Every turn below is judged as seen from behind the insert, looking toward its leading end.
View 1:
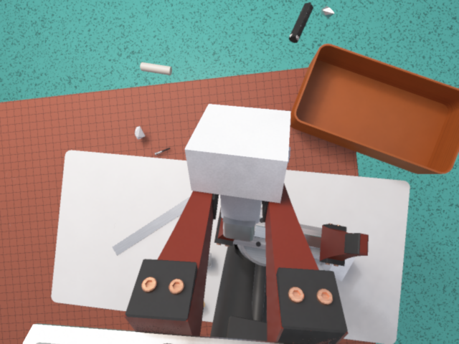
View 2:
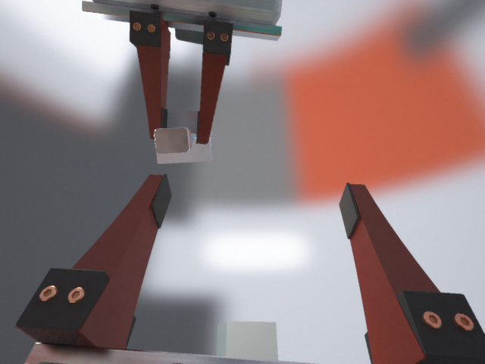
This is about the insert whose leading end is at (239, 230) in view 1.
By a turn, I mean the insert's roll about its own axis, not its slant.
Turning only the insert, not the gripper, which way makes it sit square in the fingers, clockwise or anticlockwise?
Anticlockwise
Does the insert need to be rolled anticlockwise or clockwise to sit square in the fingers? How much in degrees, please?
Anticlockwise, 8°
